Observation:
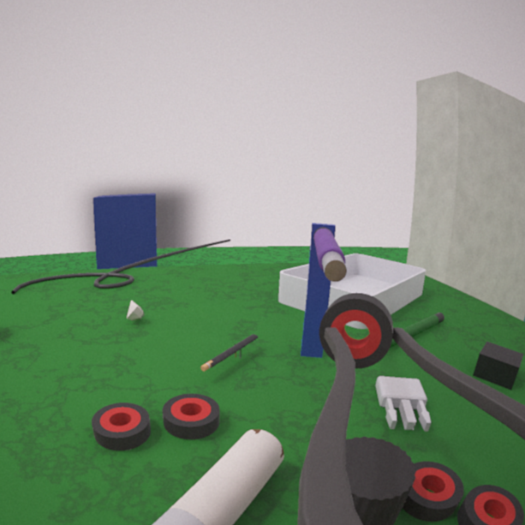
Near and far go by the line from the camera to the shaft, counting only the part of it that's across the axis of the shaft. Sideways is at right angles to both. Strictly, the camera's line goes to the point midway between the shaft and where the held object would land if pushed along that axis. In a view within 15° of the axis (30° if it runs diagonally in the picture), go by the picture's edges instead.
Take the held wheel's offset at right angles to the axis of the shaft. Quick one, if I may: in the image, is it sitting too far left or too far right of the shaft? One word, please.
right
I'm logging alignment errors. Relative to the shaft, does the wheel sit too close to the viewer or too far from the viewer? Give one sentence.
It sits too far from the viewer.
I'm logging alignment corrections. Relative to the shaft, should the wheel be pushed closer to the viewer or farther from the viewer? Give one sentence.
It should be pushed closer to the viewer.
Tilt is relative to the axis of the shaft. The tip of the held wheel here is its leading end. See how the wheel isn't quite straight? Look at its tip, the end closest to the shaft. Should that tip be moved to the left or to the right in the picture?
Left
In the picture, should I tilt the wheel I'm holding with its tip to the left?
Yes
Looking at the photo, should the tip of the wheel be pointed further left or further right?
It should be pointed further left.
